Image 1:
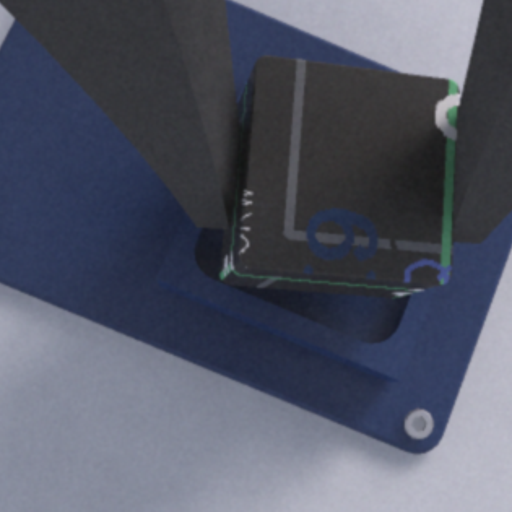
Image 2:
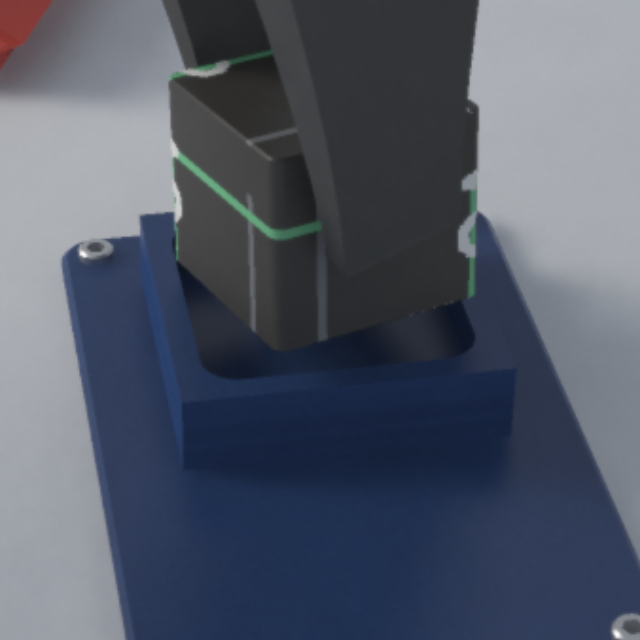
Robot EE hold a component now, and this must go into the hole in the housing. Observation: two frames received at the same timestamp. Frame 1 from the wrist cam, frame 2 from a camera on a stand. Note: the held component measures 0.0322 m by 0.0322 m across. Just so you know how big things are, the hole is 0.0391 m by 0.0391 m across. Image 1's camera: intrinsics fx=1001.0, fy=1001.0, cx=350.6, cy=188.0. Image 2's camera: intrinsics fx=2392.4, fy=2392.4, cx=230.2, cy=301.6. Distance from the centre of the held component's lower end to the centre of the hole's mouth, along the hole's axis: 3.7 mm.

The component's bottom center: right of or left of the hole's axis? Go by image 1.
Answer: Left

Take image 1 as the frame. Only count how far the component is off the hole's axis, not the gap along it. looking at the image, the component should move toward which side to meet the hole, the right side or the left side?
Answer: the right side

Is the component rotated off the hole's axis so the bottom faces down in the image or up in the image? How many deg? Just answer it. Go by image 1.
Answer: 2° up

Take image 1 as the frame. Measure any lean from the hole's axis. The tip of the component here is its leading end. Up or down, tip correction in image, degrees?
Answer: Down 2°

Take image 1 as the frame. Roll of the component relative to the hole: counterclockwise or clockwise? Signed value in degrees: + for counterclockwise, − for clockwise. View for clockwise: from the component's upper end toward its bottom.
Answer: 19

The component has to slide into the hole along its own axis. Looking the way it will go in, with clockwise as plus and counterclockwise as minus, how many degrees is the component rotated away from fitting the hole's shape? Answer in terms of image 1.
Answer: -19°

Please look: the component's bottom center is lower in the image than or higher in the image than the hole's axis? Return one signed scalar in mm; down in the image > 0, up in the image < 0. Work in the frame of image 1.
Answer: -1

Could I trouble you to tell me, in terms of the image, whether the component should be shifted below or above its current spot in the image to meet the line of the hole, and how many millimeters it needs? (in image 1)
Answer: Below, 1 mm
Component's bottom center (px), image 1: x=317, y=201
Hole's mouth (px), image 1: x=328, y=210
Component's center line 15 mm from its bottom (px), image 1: x=334, y=186
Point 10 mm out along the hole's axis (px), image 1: x=334, y=199
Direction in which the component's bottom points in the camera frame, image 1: [-0.22, 0.18, 0.96]
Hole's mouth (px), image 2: x=319, y=288
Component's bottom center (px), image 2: x=323, y=276
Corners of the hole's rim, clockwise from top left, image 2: x=167, y=226, x=422, y=202, x=483, y=354, x=205, y=383
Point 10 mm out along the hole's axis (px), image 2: x=320, y=230
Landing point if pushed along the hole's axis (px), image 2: x=323, y=297
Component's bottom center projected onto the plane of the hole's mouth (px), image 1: x=315, y=205

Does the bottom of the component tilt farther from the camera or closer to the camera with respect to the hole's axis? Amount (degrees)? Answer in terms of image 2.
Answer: 6° closer

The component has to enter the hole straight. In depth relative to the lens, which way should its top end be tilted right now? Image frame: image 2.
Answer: Toward the lens

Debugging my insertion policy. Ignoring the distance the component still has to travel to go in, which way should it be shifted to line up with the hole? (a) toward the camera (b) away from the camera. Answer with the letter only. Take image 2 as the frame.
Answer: b

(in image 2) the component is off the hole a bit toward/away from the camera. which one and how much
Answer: toward, 2 mm
